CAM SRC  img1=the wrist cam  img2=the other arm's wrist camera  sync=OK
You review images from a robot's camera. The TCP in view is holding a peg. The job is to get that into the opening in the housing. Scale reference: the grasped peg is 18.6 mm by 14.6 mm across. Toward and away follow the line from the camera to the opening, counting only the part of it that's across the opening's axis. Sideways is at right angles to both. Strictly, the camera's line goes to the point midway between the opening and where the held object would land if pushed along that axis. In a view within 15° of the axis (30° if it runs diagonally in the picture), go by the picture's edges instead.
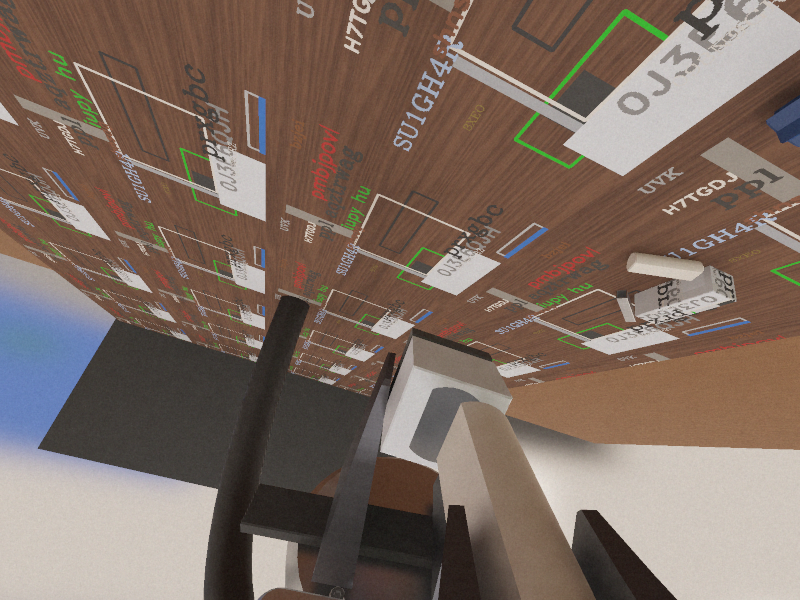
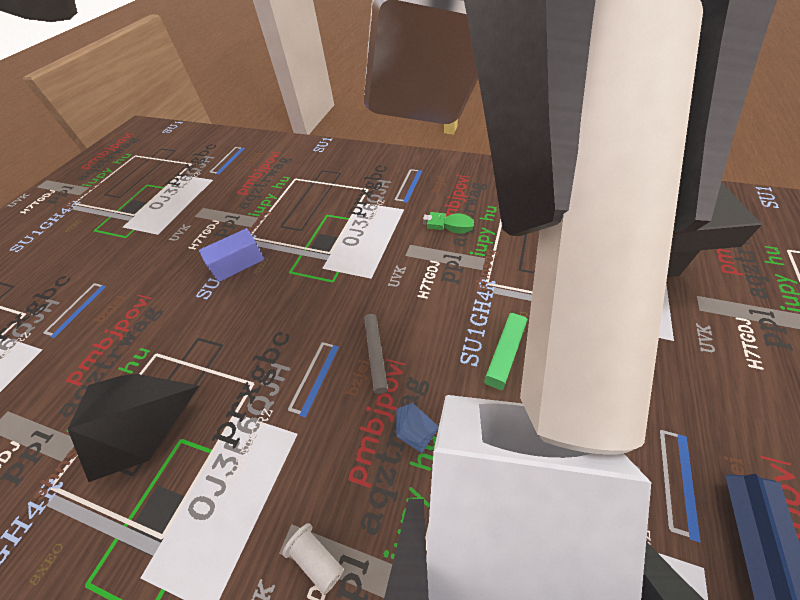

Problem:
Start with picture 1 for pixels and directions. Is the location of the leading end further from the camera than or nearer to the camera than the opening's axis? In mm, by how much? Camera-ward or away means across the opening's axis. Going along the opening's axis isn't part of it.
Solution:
3.0 mm further
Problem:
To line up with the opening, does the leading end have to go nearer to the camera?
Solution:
Yes
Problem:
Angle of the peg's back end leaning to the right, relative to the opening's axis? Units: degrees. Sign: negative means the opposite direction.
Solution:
1
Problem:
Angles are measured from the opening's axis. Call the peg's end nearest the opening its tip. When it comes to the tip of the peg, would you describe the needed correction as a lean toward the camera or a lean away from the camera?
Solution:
Away
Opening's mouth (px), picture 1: x=444, y=426
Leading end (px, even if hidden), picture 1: x=469, y=435
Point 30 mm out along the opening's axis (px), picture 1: x=464, y=546
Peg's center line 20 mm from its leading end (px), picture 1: x=491, y=508
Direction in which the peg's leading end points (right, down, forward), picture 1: [-0.01, -0.28, 0.96]
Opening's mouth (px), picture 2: x=522, y=425
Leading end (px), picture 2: x=565, y=426
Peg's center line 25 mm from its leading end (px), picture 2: x=587, y=249
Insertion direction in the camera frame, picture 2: [-0.06, 1.00, 0.04]
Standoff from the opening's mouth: 0.6 mm
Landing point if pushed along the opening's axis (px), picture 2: x=565, y=430
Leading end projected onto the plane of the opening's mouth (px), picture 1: x=469, y=433
